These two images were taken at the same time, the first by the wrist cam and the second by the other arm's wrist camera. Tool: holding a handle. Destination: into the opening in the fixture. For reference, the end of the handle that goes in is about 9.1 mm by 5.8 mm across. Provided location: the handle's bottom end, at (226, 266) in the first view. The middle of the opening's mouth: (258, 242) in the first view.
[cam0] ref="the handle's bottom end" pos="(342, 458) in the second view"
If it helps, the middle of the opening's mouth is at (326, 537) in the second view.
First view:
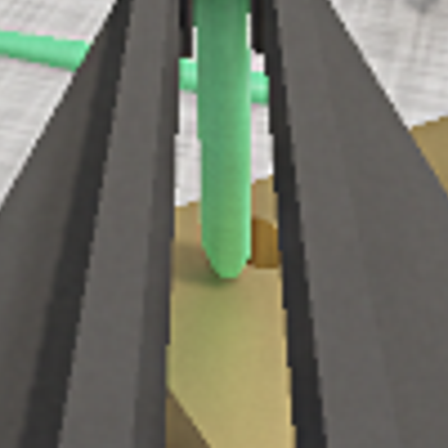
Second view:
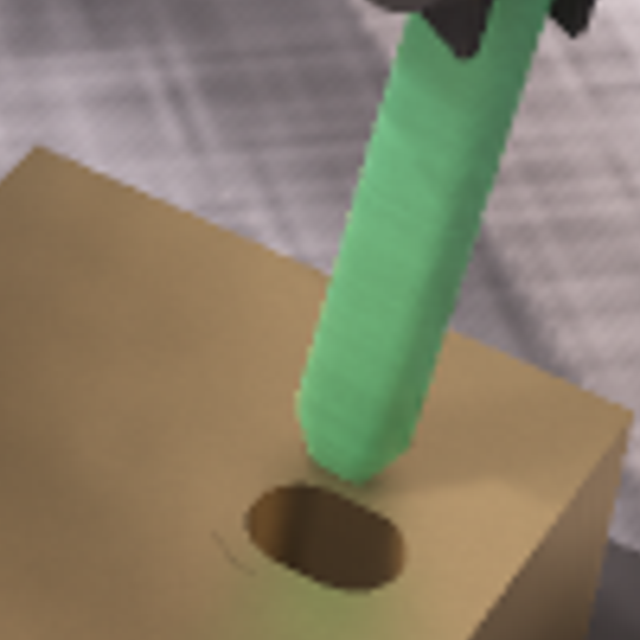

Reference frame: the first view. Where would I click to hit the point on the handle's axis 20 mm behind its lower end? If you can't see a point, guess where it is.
(224, 153)
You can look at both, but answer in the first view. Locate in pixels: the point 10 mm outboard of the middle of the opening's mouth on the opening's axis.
(263, 191)
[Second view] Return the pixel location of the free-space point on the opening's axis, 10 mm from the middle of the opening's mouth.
(342, 437)
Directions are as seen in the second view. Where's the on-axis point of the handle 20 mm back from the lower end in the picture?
(401, 261)
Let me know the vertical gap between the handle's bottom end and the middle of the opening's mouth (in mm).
0
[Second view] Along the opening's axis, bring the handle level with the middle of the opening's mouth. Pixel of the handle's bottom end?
(341, 462)
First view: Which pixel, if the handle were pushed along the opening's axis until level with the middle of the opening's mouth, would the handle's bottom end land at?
(225, 269)
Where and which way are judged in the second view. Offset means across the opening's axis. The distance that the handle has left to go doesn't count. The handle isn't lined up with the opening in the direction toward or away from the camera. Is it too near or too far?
Too far
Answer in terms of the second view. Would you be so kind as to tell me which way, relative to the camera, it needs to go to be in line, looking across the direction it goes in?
Toward the camera
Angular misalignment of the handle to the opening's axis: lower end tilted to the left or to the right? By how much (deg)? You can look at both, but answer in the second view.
6° left
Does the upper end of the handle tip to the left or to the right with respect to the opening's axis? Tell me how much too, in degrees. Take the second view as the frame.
6° right
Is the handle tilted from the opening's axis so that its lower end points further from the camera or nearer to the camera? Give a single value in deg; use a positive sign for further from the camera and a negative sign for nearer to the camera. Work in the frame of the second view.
0
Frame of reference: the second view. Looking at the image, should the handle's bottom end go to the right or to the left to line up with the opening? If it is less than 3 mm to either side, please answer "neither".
neither
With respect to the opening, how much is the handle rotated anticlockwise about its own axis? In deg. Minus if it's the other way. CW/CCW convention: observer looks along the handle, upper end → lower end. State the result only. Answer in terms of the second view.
-1
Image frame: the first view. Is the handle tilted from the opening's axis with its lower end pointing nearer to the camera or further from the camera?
nearer
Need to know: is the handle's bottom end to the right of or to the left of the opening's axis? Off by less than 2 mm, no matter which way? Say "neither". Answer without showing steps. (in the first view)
left
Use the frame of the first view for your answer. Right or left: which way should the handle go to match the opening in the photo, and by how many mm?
Right, 4 mm
